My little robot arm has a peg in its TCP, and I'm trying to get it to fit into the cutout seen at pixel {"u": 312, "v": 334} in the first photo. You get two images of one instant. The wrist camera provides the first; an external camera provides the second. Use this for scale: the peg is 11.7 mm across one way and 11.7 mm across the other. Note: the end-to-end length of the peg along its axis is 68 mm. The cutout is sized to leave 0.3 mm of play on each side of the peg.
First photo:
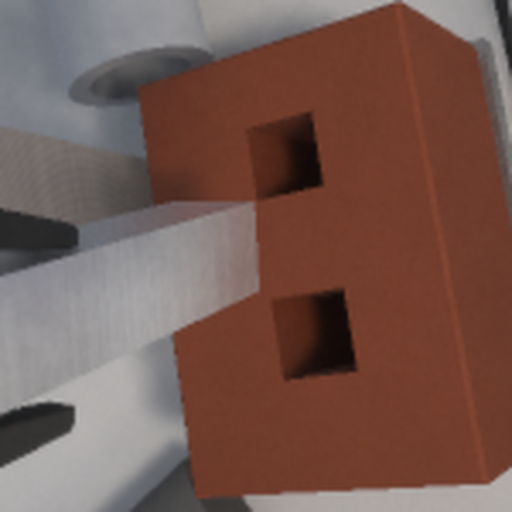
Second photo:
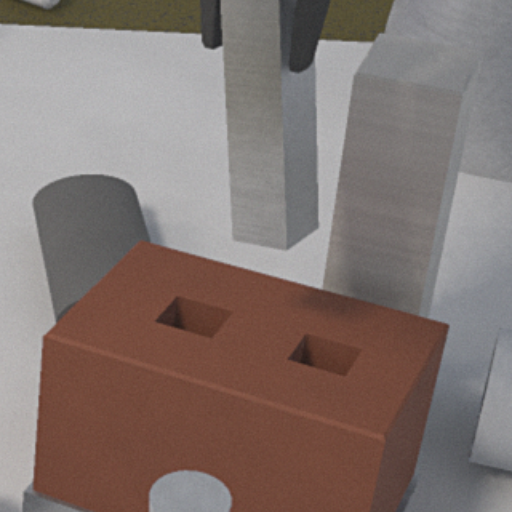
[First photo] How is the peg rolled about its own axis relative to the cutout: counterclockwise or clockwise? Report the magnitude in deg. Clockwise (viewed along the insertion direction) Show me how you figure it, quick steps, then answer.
Across its leading end, its midline runs from (214, 201) to (219, 288)
Matched to the cutout, that would run from (206, 201) to (228, 288)
So it's rolled about 12° clockwise
So: 12° clockwise
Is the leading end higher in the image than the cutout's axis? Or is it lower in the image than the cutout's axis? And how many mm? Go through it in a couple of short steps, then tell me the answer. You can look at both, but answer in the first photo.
Leading end at (217, 245), cutout at (312, 334)
Gap along the axis ≈ 21.9 mm
Pushed straight in, it lands at (292, 245)
Its miss has a component of 90.0 px up in the image
Scale that way ≈ 6.69 px/mm
Offset = 90.0 / 6.69 = 13.5 mm
So: 13.5 mm higher
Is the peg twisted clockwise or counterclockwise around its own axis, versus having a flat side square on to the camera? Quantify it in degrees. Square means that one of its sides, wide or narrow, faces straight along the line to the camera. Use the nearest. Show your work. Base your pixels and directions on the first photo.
Across its leading end, its midline runs from (214, 201) to (219, 288)
Square to the camera, that would run from (202, 203) to (232, 287)
So it's rolled about 19° clockwise
So: 19° clockwise
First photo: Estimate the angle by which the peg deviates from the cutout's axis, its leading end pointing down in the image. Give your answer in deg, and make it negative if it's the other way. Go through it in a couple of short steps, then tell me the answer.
Leading end at (217, 245)
30 mm back along its center line: (78, 294)
If it were straight, that would be at (68, 243)
The difference has a component of 51.5 px down in the image
At about 9.49 px/mm, that's 51.5 / 9.49 = 5.4 mm
Its rear end leans asin(5.4 / 30) = 10° that way, so its leading end points up in the image
So: -10
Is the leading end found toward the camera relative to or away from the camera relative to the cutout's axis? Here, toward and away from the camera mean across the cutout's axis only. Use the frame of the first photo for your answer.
away
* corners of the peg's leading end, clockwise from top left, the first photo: (176, 200), (254, 201), (259, 291), (182, 286)
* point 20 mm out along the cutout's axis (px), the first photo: (246, 345)
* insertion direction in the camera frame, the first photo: [0.53, 0.04, 0.84]
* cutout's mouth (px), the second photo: (194, 316)
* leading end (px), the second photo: (275, 234)
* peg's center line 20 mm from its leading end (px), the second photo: (272, 133)
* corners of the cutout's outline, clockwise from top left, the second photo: (177, 295), (233, 311), (211, 338), (153, 321)
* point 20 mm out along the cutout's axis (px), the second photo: (205, 227)
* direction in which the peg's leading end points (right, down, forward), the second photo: [0.12, 0.87, 0.47]
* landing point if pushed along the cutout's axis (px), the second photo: (259, 333)
